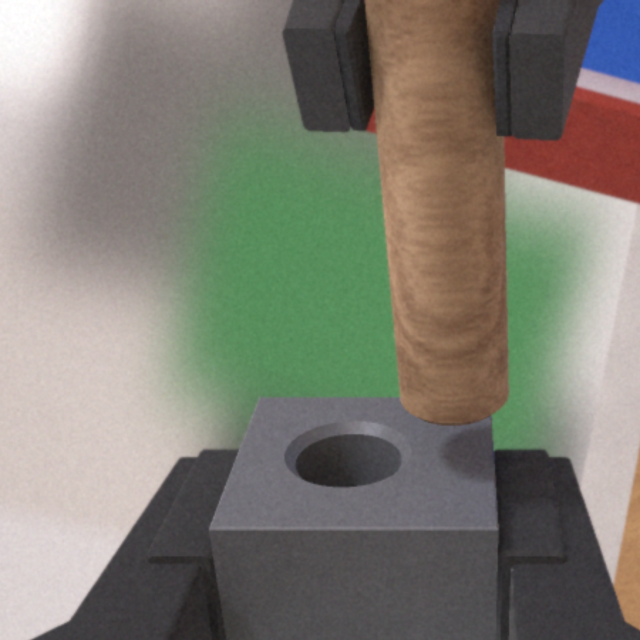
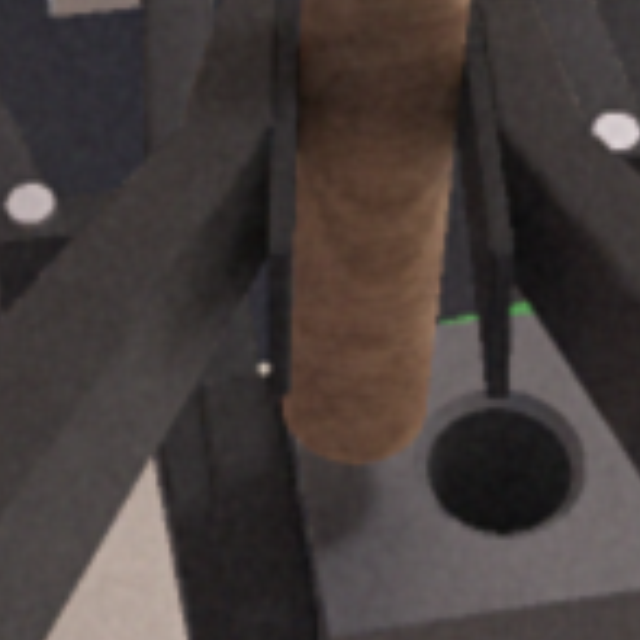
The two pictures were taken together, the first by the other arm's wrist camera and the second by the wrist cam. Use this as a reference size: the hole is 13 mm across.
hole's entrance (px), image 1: [348, 452]
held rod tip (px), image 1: [454, 401]
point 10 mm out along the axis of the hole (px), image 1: [343, 379]
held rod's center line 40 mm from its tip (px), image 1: [435, 37]
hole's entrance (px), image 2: [500, 461]
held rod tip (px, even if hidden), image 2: [353, 410]
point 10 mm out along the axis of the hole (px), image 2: [505, 393]
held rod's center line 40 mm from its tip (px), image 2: [379, 78]
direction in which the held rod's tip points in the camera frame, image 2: [-0.05, 0.80, 0.60]
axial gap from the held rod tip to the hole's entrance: 8 mm
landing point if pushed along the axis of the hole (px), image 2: [352, 464]
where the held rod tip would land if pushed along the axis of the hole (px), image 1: [455, 460]
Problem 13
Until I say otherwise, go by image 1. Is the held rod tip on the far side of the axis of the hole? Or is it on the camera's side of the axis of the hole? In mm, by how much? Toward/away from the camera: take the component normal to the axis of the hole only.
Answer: camera's side, 3 mm
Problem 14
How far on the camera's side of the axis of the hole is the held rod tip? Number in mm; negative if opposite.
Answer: 3
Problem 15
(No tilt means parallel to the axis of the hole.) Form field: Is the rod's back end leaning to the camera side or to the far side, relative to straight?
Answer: The back end leans 2° to the camera side.
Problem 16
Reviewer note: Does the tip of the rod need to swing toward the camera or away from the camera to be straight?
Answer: The tip needs to swing 2° toward the camera.
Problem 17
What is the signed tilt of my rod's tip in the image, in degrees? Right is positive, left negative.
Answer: 3°
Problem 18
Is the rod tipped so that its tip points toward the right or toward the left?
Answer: Its tip points toward the right.
